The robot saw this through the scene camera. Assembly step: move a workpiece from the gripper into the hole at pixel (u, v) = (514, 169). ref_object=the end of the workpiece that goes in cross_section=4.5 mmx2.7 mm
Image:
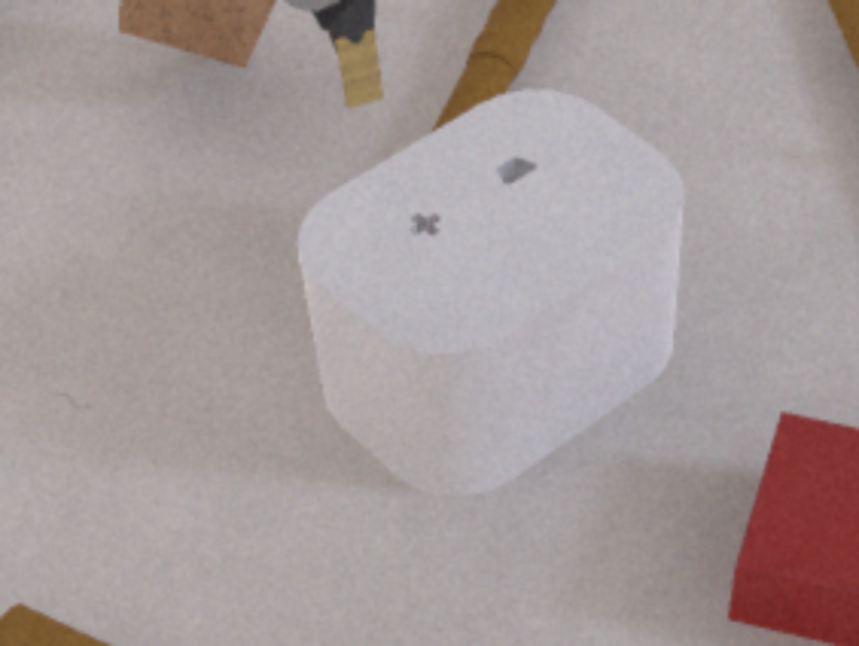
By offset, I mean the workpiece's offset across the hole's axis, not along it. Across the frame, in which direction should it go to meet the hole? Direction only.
right

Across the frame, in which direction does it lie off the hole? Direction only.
left
